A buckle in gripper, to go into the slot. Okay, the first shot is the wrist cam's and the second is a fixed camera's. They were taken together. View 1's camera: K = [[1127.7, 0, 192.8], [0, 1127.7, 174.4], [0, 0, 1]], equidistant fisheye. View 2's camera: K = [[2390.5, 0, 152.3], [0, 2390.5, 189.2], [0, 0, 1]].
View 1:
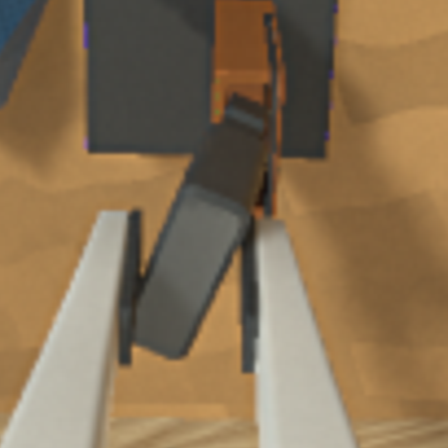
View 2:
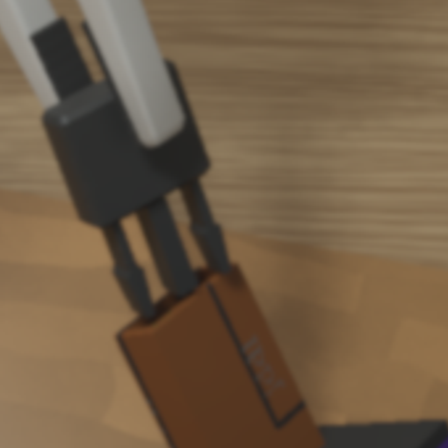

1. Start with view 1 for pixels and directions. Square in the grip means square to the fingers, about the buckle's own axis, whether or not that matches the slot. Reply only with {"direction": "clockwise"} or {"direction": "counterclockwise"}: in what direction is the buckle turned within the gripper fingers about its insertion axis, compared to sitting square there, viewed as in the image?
{"direction": "clockwise"}
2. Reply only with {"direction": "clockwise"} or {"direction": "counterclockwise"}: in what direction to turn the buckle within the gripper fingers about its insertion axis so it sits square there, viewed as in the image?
{"direction": "counterclockwise"}
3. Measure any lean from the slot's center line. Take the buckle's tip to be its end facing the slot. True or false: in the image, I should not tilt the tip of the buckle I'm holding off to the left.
False
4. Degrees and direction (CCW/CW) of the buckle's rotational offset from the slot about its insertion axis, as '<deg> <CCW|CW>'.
19.7 CW
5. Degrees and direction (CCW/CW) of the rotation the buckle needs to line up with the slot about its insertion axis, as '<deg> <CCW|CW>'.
19.7 CCW
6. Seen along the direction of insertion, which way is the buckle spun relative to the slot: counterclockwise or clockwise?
It's spun clockwise.
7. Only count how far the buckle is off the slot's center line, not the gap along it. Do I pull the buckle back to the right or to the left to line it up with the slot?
right
